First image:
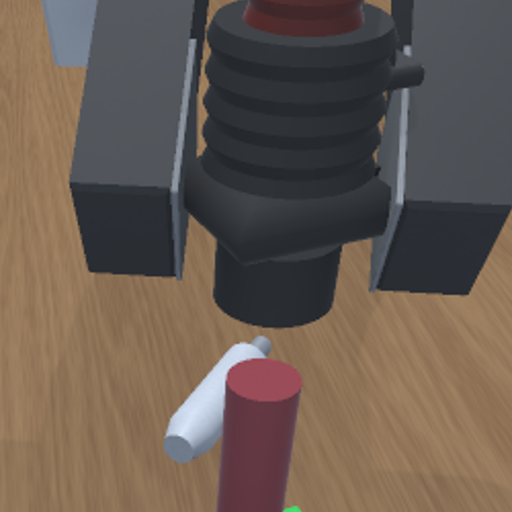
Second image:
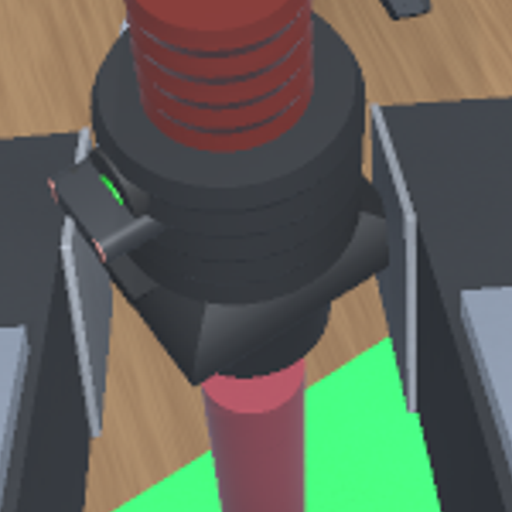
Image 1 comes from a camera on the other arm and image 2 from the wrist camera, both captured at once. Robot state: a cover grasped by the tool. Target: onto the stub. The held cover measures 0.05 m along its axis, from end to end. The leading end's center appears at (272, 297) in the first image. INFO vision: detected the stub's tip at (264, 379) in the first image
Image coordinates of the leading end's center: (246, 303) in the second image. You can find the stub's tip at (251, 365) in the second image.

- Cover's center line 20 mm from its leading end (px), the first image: (287, 160)
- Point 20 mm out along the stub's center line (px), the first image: (276, 261)
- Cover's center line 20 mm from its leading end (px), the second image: (236, 195)
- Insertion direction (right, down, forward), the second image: [0.09, 0.52, 0.85]
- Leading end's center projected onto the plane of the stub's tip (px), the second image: (251, 366)
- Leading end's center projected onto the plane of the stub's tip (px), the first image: (263, 378)

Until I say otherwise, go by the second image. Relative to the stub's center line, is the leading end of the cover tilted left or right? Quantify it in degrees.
0.0°

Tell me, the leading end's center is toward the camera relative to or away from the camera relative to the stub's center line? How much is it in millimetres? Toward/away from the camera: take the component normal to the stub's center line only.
0.1 mm toward
